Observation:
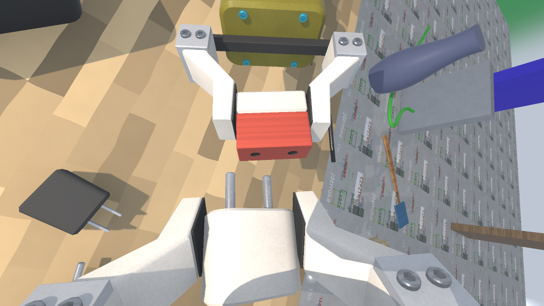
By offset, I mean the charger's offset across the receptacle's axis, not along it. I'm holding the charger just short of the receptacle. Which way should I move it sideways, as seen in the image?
Right.
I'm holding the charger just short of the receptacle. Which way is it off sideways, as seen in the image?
Left.
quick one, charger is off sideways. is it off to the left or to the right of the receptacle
to the left
